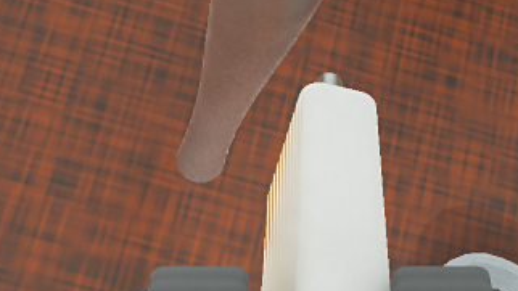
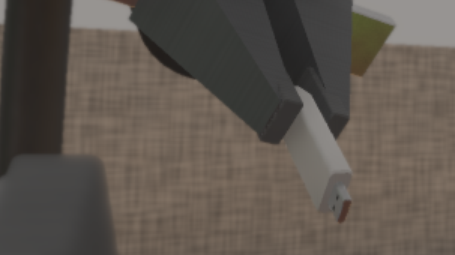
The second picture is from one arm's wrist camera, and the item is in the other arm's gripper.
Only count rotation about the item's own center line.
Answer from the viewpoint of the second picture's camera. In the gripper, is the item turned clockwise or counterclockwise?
counterclockwise
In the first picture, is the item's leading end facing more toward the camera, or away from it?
away
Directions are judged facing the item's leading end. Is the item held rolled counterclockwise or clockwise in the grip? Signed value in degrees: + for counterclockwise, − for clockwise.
16
